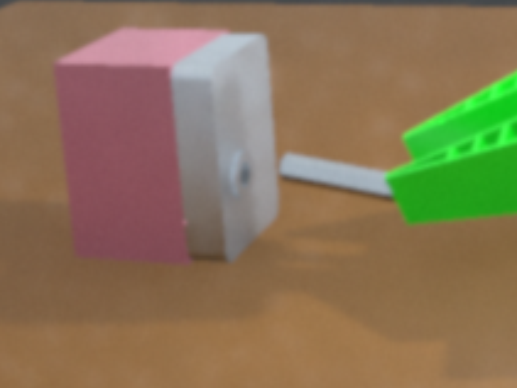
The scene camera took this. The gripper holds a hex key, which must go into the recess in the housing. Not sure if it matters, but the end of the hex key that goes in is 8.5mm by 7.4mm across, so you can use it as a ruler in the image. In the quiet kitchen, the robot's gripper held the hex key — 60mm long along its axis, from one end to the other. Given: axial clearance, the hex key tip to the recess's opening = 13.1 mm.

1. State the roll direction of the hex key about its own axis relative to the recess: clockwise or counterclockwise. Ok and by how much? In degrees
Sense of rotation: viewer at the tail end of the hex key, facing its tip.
Hard to tell from this view: somewhere between 11 deg clockwise and 31 deg counterclockwise. I'd look again from closer, or from another side.
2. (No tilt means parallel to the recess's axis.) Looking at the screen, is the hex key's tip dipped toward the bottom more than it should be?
No
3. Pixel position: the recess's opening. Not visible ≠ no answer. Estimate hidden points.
(245, 174)
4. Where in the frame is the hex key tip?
(283, 166)
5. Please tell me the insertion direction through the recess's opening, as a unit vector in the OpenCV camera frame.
[-0.96, -0.02, 0.28]
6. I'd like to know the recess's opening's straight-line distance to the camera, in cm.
42.2 cm
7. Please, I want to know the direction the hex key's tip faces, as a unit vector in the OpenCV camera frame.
[-0.95, -0.16, 0.27]
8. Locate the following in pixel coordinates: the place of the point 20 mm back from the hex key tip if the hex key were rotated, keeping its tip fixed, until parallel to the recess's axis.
(344, 169)
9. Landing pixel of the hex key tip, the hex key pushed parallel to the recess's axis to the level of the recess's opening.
(244, 164)
